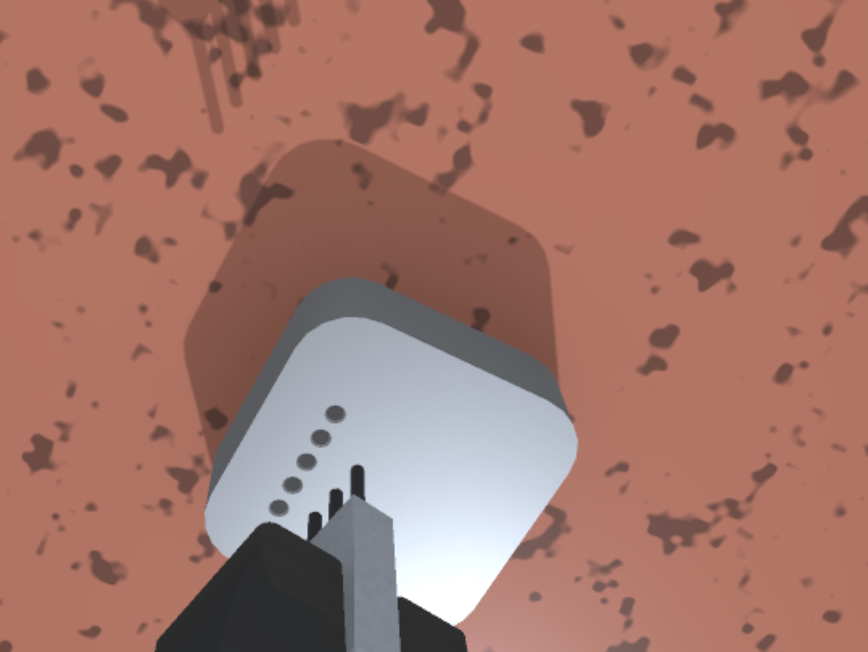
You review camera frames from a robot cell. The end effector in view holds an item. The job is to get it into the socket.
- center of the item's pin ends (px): (315, 517)
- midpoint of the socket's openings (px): (306, 462)
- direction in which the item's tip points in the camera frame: [0.01, -0.35, 0.94]
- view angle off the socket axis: 35°
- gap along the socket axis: 13.4 mm
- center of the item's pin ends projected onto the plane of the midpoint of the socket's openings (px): (316, 441)
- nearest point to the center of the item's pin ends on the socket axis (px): (303, 539)
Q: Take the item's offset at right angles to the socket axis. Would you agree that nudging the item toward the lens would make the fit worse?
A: Yes
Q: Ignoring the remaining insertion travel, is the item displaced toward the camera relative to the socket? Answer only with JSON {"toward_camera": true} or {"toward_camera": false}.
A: {"toward_camera": true}
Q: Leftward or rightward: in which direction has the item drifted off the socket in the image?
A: Rightward
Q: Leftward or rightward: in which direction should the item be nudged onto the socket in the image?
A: Leftward
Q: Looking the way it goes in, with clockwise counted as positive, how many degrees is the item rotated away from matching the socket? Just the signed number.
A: +9
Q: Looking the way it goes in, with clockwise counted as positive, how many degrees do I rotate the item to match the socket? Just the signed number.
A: -9
